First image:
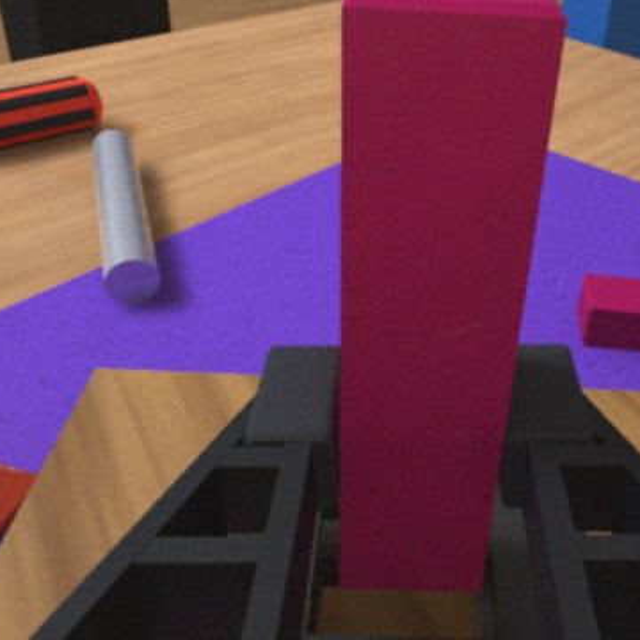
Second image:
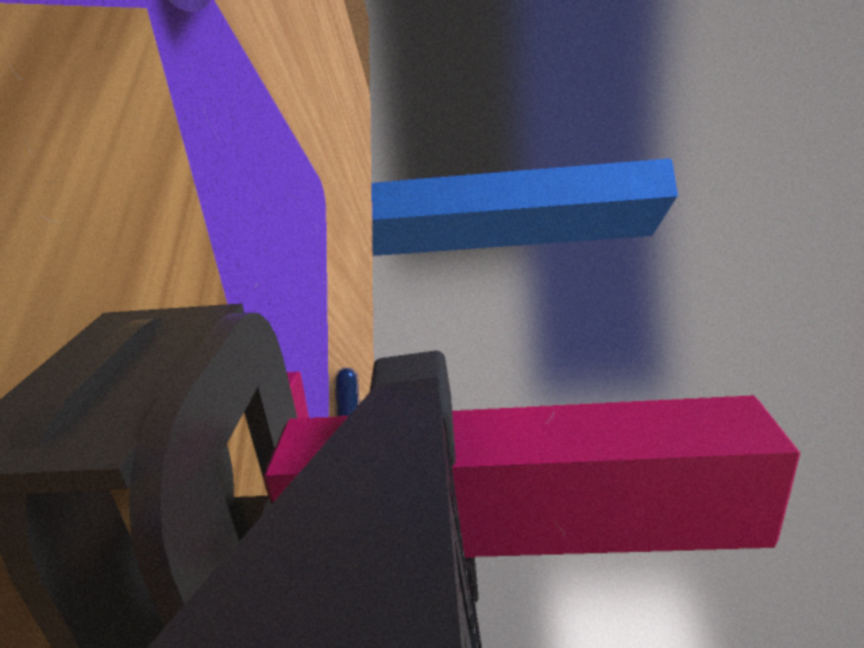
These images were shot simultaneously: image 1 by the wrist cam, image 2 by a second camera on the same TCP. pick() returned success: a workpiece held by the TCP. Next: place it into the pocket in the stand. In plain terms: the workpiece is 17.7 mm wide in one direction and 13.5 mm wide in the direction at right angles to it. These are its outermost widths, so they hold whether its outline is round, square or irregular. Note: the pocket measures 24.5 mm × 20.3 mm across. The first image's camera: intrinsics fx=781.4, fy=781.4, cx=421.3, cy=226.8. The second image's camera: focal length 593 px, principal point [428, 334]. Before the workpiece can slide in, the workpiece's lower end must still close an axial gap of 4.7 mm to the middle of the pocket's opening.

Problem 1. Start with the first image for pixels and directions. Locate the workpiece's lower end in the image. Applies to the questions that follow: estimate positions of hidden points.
[410, 548]

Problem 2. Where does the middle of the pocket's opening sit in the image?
[404, 566]

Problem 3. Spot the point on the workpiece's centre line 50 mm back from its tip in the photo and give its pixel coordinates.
[434, 224]

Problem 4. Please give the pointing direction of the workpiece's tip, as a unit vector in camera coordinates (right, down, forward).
[-0.06, 0.86, 0.51]

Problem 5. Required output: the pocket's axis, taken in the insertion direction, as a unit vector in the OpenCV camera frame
[-0.06, 0.86, 0.50]

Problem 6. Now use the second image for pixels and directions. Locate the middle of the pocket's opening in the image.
[256, 484]

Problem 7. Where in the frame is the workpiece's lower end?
[284, 489]

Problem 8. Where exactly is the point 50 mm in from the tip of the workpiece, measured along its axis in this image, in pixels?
[605, 476]

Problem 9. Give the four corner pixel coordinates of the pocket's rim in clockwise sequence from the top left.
[258, 385], [287, 497], [255, 590], [214, 467]

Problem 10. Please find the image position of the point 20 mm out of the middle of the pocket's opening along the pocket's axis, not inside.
[380, 479]

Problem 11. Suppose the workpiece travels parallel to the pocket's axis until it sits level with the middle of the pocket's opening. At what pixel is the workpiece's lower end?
[256, 490]

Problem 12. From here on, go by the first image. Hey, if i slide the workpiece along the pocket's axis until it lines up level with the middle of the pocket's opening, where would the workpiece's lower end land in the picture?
[408, 571]
